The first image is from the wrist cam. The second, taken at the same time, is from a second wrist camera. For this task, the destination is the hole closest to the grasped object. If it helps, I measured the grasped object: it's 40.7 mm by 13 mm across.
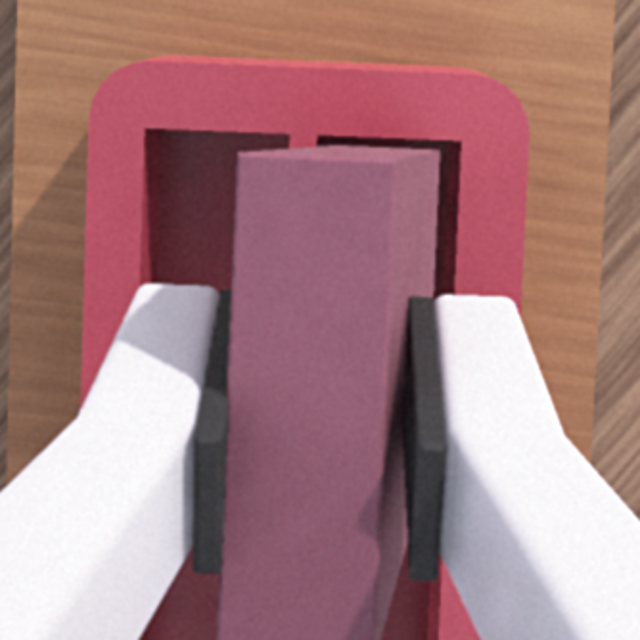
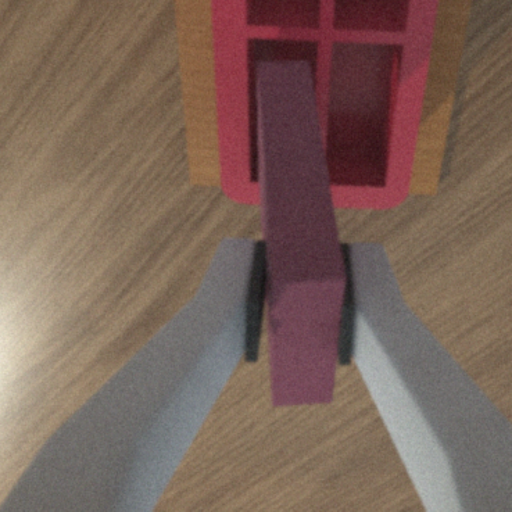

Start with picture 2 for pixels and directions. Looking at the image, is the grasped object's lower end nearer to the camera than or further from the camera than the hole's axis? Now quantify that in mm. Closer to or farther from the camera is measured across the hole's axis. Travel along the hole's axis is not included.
1 mm further

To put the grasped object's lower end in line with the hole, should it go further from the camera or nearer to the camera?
Nearer

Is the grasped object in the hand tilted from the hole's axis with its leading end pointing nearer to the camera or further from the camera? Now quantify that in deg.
3° nearer

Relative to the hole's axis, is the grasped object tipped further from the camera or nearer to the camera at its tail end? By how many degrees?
3° further

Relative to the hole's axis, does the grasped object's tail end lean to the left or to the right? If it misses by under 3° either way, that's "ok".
Right

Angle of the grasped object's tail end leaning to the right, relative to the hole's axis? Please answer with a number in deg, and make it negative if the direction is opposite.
7
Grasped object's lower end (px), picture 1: (380, 310)
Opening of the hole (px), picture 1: (381, 319)
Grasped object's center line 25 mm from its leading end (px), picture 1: (361, 335)
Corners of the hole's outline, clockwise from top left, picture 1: (316, 134), (461, 140), (445, 499), (302, 494)
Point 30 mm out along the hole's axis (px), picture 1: (389, 371)
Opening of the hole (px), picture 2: (281, 116)
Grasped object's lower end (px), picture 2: (282, 125)
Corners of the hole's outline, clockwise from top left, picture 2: (246, 37), (318, 41), (312, 184), (249, 182)
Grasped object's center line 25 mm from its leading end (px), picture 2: (288, 187)
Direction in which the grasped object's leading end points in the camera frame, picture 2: [-0.10, -0.66, 0.74]
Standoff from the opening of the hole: 2 mm
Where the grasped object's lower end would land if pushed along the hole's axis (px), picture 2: (282, 121)
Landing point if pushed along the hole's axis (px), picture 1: (380, 307)
